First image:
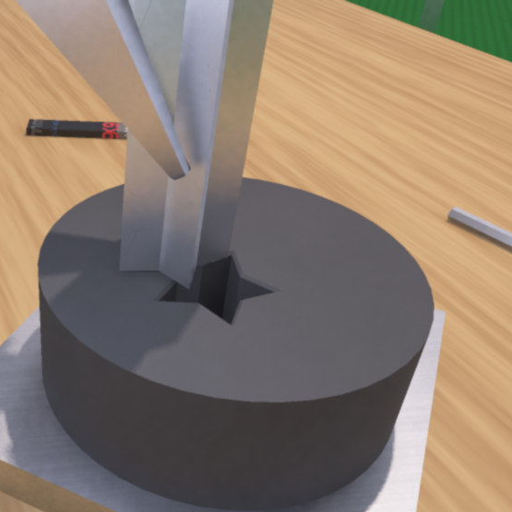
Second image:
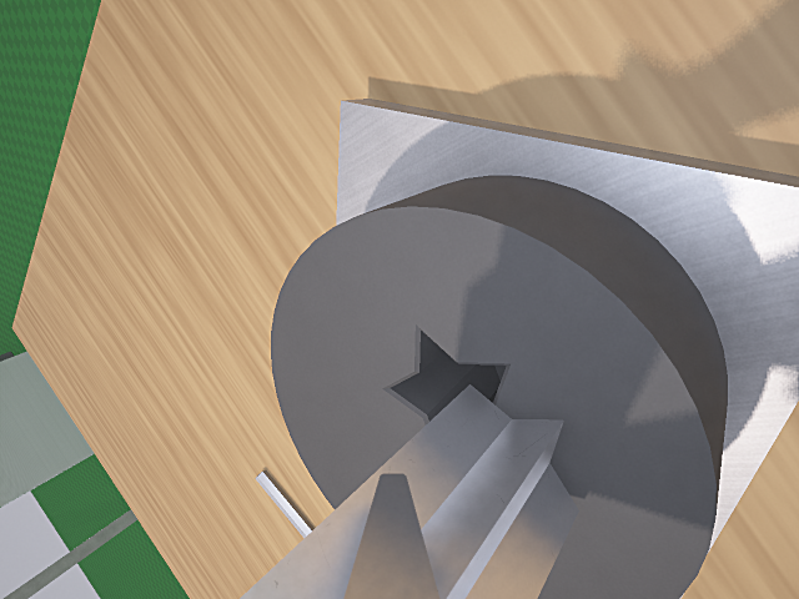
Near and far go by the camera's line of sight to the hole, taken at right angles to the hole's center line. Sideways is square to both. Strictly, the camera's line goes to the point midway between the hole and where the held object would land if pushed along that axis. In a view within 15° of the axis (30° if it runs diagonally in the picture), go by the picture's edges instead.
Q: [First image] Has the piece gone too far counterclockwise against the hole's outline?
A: Yes
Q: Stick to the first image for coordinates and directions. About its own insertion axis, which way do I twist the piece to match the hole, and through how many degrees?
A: Clockwise, through 5 degrees.
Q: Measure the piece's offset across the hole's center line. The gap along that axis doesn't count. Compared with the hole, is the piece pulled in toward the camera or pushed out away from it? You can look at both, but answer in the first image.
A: Pushed out
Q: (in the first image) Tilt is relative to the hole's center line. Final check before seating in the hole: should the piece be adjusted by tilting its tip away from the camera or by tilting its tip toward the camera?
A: It should be adjusted by tilting its tip 3° toward the camera.
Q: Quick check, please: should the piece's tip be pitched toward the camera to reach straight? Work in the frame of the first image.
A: Yes
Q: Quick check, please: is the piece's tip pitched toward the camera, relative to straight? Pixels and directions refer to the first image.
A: No
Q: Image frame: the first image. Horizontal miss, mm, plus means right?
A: -15.2 mm
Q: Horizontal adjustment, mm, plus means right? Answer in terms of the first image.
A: 15.2 mm
